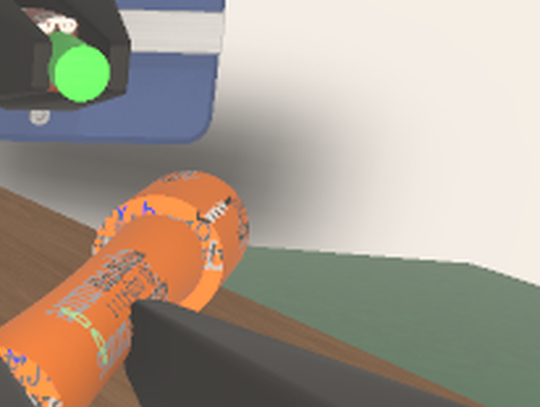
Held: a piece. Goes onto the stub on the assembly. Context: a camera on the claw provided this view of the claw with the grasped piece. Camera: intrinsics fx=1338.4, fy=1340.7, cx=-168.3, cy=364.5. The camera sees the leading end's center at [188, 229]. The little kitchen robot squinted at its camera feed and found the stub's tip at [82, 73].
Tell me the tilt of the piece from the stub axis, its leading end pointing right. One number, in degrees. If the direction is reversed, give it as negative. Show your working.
Leading end at [188, 229]
50 mm back along its center line: [105, 308]
If it were straight, that would be at [272, 318]
The difference has a component of 160.8 px left
At about 8.72 px/mm, that's 160.8 / 8.72 = 18.4 mm
Its back end leans asin(18.4 / 50) = 22° that way, so its leading end points right
So: 22
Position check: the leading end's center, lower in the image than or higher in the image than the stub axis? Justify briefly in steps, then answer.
Leading end at [188, 229], stub at [82, 73]
Gap along the axis ≈ 13.3 mm
Pushed straight on, it lands at [172, 212]
Its miss has a component of 137.9 px down in the image
Scale that way ≈ 6.39 px/mm
Offset = 137.9 / 6.39 = 21.6 mm
So: lower
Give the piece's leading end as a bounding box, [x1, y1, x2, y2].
[130, 170, 249, 286]
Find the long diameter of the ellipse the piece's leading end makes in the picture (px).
119 px
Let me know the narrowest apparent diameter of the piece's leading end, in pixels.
115 px
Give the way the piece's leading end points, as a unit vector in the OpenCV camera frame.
[0.43, -0.27, 0.86]
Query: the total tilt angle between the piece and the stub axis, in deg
22°
